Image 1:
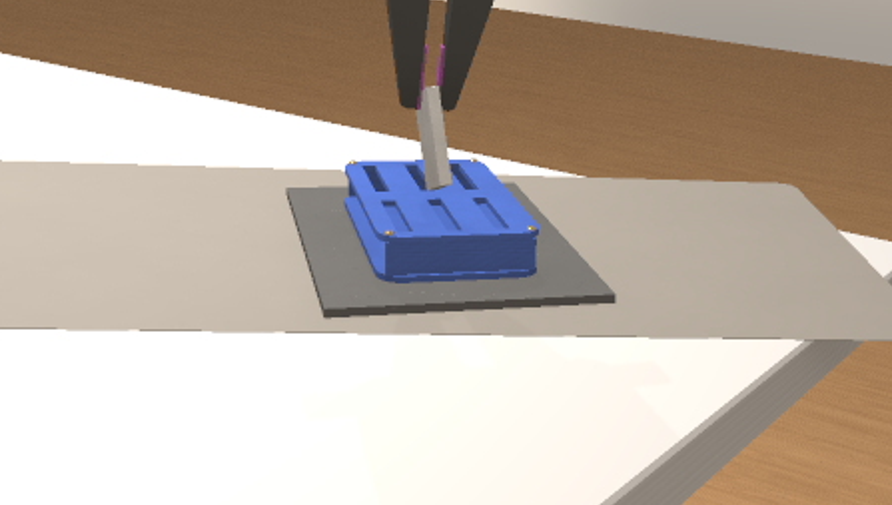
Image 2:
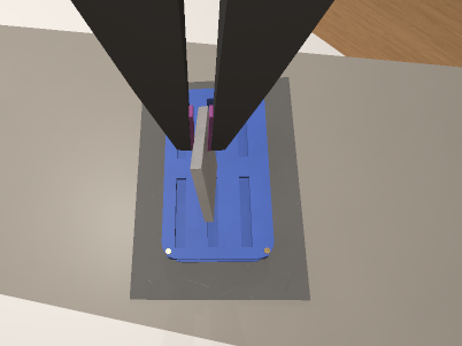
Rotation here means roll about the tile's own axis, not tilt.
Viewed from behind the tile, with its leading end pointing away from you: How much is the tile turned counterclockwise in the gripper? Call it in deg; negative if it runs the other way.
-5
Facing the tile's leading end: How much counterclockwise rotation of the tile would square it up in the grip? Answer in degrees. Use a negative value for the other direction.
-5
